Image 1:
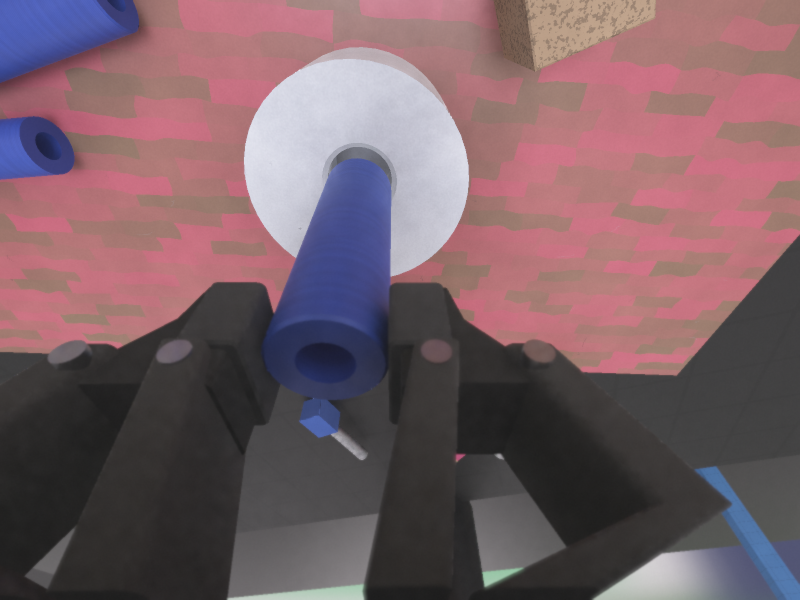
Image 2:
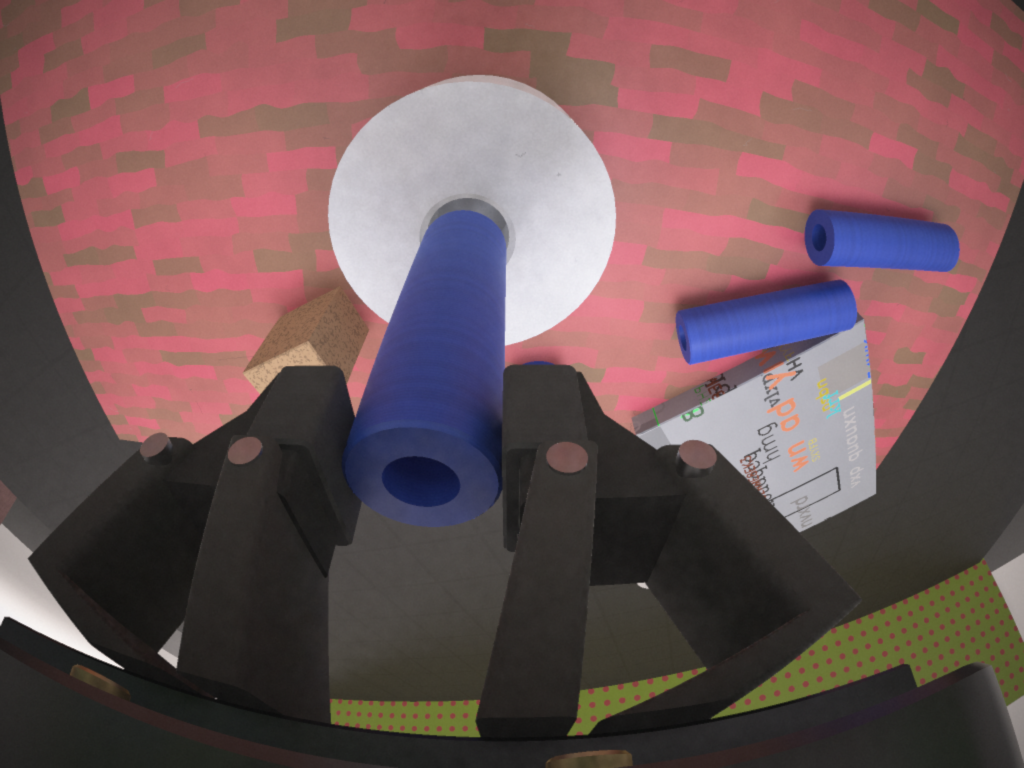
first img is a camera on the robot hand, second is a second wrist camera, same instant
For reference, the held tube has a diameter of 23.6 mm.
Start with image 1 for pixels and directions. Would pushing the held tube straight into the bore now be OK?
Yes. It's lined up and straight, so slide it straight in.
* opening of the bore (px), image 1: (359, 182)
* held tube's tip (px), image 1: (358, 191)
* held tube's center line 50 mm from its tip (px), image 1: (343, 269)
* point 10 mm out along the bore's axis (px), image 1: (357, 192)
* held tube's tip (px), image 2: (463, 250)
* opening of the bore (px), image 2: (467, 239)
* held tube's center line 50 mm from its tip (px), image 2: (442, 354)
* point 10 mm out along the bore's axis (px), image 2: (464, 252)
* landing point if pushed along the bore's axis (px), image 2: (466, 238)
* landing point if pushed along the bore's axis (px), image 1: (360, 182)
